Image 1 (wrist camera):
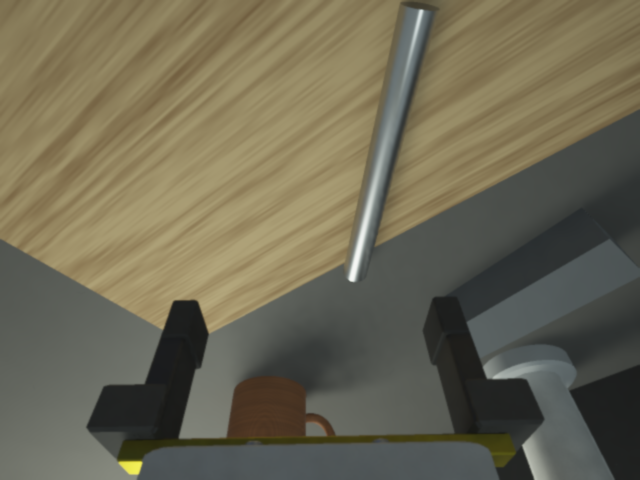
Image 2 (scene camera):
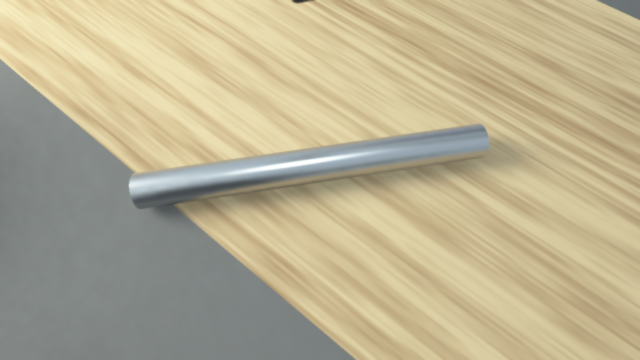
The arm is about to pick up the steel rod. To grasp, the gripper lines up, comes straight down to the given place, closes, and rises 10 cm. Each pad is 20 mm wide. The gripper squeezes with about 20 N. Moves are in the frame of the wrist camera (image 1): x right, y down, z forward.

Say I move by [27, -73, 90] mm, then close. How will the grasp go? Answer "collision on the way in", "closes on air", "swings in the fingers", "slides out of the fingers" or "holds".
holds
